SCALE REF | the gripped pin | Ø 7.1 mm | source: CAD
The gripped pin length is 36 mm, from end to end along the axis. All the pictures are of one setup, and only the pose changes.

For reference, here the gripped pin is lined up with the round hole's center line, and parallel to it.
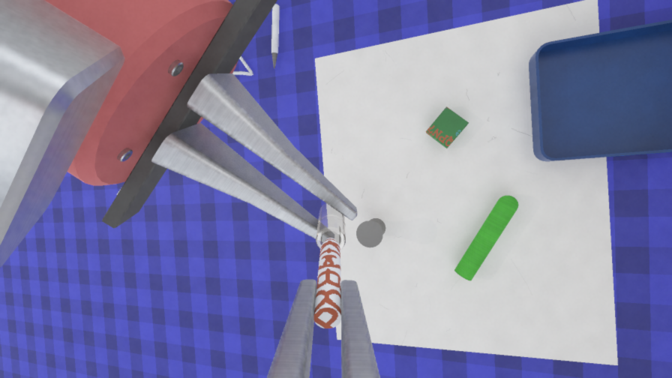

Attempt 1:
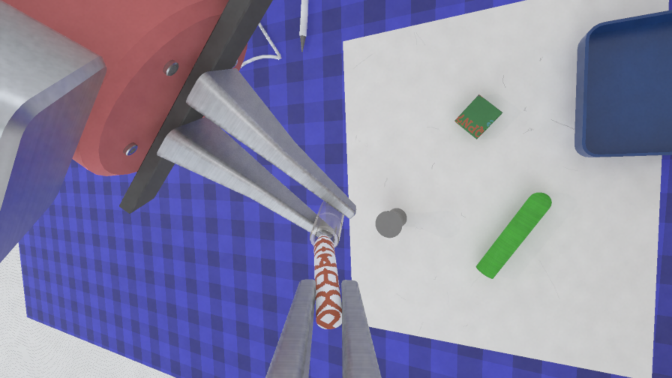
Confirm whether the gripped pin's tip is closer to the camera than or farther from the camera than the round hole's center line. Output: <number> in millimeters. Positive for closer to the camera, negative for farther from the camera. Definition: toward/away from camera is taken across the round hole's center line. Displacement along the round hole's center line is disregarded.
+1
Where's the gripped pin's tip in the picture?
[323, 239]
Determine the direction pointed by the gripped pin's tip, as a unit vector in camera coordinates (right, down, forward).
[-0.08, -0.42, 0.90]

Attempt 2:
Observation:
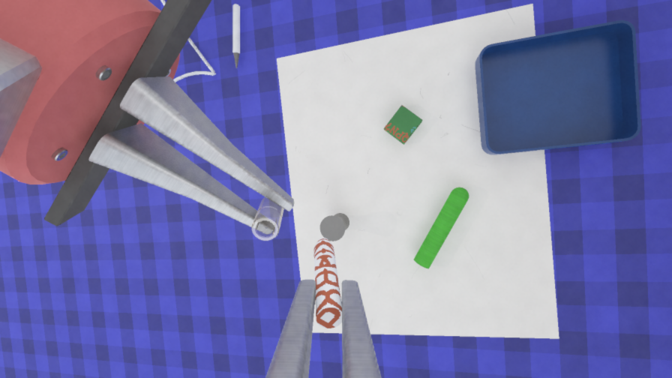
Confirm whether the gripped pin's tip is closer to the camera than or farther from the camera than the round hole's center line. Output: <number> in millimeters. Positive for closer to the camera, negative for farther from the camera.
+5
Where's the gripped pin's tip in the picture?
[323, 242]
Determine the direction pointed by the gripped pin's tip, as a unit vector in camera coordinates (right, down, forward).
[-0.09, -0.37, 0.92]

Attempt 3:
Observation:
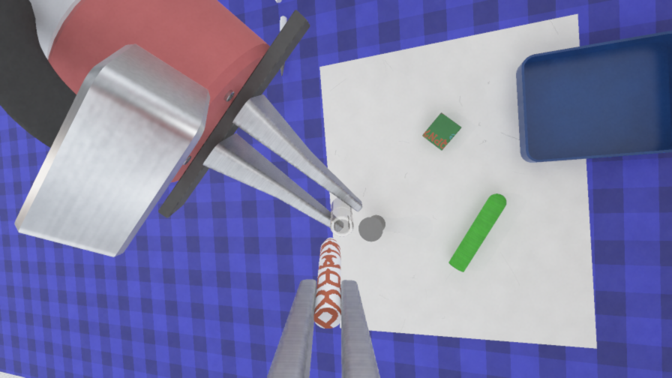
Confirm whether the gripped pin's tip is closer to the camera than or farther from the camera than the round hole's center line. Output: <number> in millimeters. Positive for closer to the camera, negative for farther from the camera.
+10
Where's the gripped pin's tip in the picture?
[330, 242]
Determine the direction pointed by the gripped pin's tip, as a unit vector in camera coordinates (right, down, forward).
[0.01, -0.37, 0.93]

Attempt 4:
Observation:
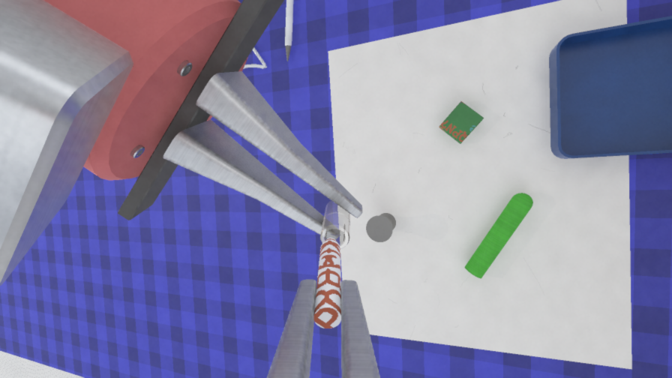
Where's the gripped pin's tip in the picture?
[330, 242]
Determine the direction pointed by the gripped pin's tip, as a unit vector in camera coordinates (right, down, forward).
[0.01, -0.37, 0.93]

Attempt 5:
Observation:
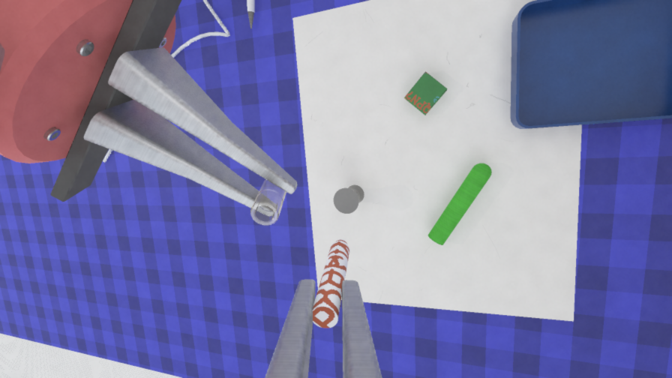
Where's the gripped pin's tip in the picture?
[341, 243]
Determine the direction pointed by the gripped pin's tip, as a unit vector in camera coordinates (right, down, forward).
[0.14, -0.35, 0.92]

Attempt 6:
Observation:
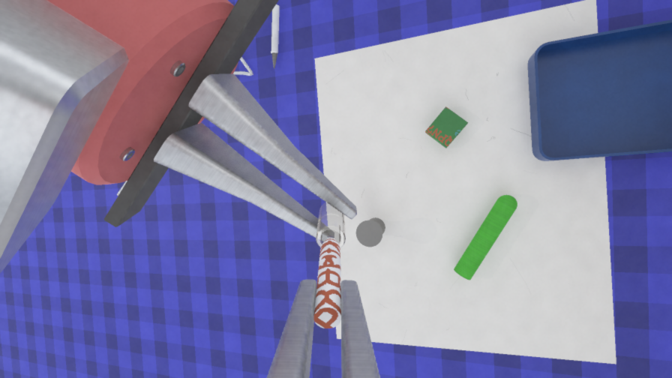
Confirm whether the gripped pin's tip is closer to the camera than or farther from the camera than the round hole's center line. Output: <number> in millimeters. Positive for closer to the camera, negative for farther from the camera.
0
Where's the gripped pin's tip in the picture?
[330, 242]
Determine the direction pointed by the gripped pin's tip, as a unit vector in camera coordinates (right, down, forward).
[0.01, -0.37, 0.93]
